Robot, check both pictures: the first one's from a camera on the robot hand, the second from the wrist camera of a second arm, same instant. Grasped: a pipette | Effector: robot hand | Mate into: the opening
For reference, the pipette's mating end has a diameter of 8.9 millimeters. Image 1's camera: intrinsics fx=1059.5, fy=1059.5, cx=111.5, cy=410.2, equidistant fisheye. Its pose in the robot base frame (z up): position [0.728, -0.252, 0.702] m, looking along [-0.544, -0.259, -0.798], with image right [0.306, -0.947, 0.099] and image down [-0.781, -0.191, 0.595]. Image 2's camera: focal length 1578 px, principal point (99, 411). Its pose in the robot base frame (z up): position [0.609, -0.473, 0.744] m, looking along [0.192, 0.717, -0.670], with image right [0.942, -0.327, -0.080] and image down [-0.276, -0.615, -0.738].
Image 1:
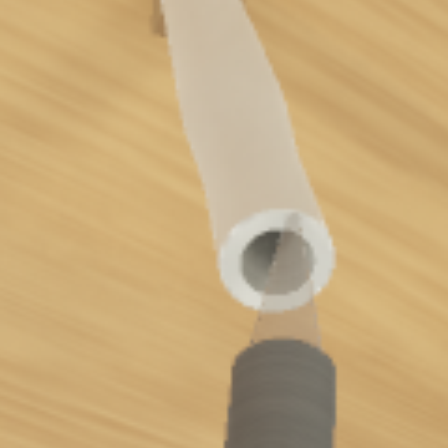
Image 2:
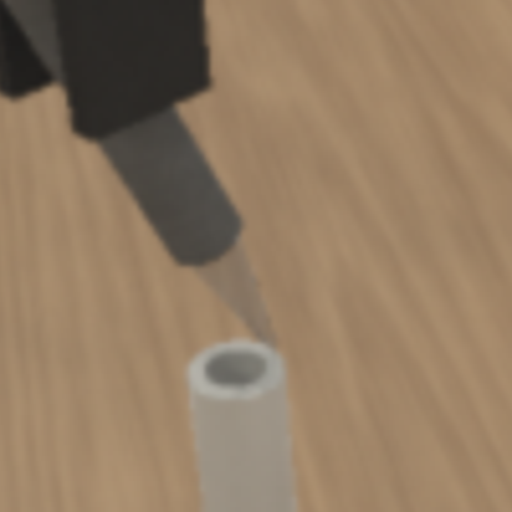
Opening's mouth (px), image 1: (277, 263)
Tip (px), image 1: (292, 217)
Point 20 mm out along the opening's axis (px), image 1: (300, 347)
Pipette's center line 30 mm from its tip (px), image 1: (281, 419)
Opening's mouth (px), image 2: (235, 368)
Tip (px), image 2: (274, 346)
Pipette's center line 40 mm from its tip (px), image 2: (154, 154)
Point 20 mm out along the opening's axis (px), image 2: (224, 257)
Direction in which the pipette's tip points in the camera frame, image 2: [0.48, 0.64, 0.60]
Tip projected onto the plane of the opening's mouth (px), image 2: (275, 351)
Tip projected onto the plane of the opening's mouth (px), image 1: (291, 214)
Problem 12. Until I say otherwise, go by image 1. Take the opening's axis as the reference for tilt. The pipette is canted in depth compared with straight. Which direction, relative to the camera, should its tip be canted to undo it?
Away from the camera
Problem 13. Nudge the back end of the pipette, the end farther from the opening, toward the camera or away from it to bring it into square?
Toward the camera
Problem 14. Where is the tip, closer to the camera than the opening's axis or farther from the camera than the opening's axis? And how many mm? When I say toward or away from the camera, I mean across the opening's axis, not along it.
Closer, 6.1 mm
